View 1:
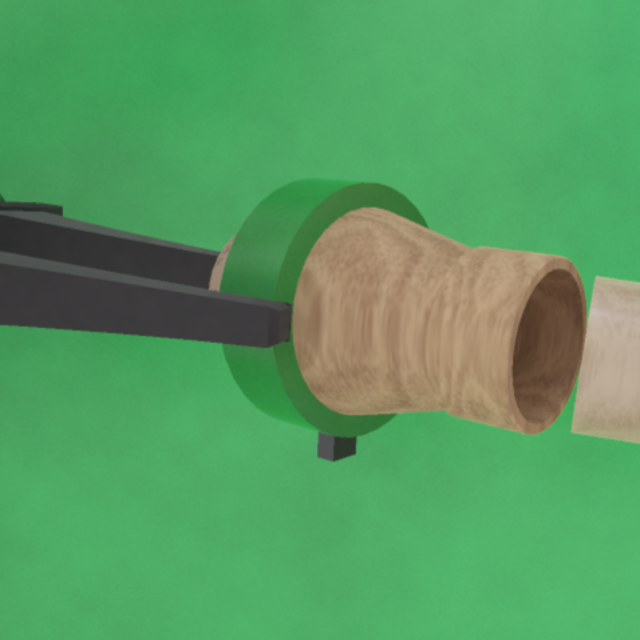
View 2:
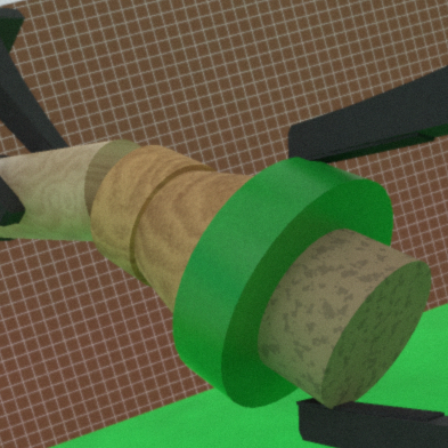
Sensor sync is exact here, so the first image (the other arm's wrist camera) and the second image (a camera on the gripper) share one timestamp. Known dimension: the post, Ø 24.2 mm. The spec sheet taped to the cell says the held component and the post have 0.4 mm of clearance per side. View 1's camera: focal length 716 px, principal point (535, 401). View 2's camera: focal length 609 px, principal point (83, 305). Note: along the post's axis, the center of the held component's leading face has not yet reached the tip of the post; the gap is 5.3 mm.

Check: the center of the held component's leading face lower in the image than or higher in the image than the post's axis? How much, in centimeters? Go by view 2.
lower, 0.34 cm
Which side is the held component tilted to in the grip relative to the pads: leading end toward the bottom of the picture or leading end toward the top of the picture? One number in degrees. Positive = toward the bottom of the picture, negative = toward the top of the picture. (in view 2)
-29
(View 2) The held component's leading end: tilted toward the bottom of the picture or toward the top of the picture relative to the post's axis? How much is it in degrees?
up, 22 degrees
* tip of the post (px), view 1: (583, 355)
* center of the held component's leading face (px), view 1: (550, 347)
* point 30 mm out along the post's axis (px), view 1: (393, 325)
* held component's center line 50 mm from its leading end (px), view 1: (313, 303)
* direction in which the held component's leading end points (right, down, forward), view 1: [0.88, 0.20, -0.42]
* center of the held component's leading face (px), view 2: (139, 205)
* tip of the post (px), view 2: (124, 191)
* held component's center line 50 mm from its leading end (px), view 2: (320, 306)
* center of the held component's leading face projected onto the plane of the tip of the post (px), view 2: (124, 206)
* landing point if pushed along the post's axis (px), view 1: (584, 352)
